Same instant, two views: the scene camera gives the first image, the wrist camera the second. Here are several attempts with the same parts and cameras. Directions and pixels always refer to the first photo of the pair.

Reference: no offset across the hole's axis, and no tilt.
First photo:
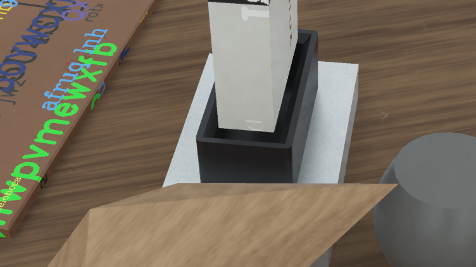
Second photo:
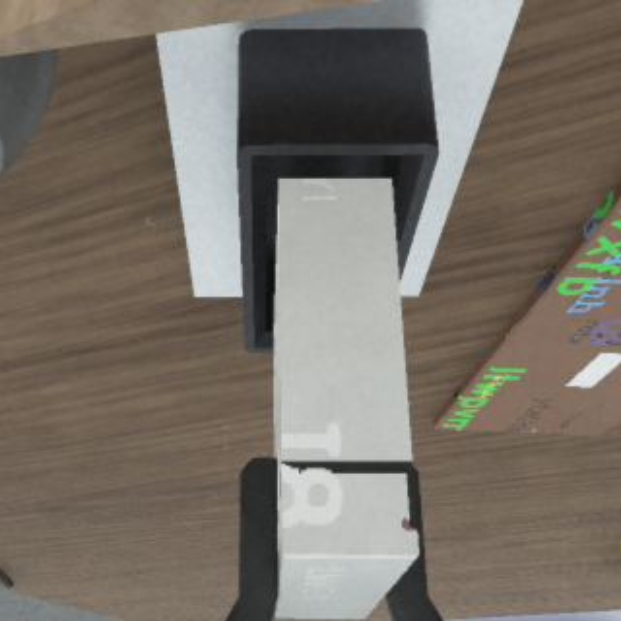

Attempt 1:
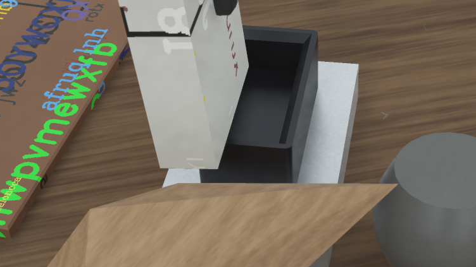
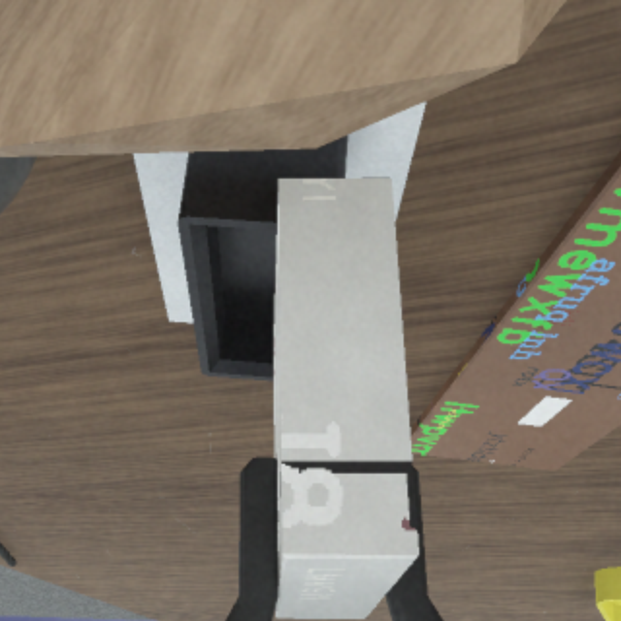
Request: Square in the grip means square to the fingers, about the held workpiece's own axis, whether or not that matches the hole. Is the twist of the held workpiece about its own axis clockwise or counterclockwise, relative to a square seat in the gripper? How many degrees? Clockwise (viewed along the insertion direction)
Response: 0°
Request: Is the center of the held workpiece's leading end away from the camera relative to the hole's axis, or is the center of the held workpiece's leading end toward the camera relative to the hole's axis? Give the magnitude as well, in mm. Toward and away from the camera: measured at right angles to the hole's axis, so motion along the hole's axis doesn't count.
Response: 16.5 mm toward
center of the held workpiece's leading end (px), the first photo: (206, 115)
